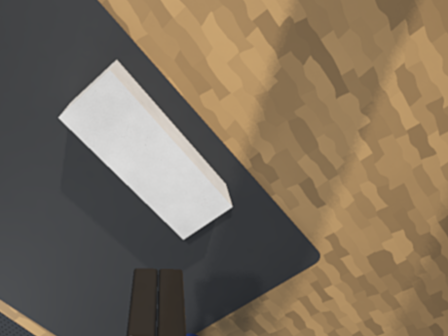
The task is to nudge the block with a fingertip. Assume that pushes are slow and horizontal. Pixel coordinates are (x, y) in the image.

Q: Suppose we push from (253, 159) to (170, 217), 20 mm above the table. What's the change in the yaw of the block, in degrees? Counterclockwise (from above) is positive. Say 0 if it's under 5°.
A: -37
